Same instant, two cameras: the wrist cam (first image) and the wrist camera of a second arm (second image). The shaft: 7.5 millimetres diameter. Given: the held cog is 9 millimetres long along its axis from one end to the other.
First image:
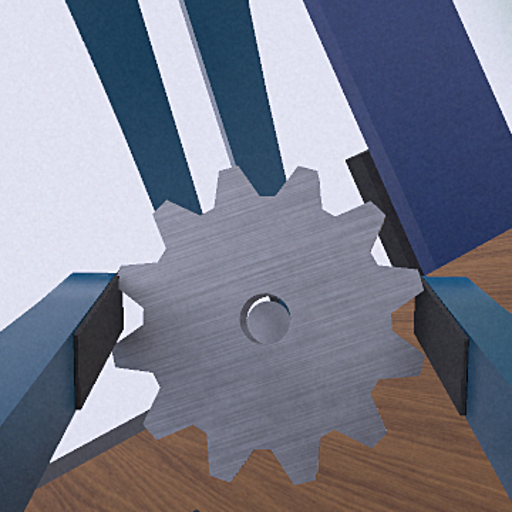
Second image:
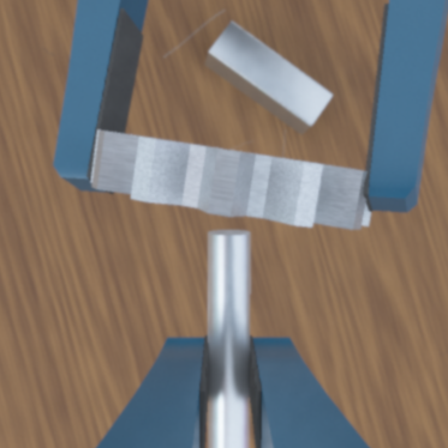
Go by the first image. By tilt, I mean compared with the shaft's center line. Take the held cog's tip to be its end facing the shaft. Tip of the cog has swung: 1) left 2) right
2
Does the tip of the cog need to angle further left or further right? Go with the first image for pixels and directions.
Further left
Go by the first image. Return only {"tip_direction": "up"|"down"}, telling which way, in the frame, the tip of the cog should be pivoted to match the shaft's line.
{"tip_direction": "down"}
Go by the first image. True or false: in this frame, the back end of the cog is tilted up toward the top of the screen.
False
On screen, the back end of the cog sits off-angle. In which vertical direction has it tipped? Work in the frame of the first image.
Down
